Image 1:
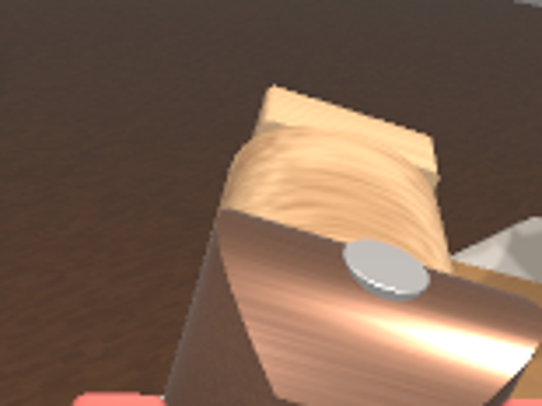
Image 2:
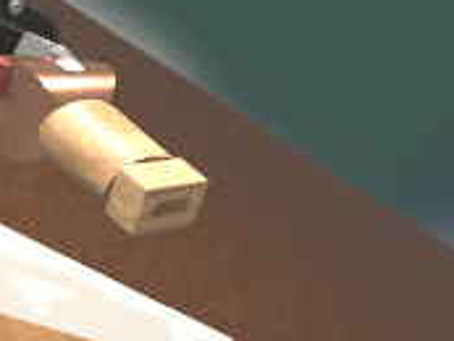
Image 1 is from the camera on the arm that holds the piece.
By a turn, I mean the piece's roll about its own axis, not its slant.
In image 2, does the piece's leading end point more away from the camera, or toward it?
toward
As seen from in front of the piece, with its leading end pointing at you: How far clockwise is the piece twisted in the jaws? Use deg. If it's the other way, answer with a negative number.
-18
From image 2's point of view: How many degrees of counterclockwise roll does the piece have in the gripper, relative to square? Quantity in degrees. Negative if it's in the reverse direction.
18
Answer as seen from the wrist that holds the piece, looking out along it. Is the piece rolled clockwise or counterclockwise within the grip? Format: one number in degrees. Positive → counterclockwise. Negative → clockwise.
-18
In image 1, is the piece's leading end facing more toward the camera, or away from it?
away
